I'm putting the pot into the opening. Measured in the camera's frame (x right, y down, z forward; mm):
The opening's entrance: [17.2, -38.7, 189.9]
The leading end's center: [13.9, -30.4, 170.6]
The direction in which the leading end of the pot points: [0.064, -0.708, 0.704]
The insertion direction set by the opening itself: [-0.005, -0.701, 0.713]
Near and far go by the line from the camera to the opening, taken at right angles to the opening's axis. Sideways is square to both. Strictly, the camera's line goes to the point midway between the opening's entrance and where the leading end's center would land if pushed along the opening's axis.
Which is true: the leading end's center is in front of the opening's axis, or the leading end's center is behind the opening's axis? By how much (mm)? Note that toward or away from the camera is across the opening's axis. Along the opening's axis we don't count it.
8.2 mm in front

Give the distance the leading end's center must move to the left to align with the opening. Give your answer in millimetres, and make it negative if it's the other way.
-2.2

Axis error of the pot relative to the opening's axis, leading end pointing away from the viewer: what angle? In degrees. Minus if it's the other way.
0.0
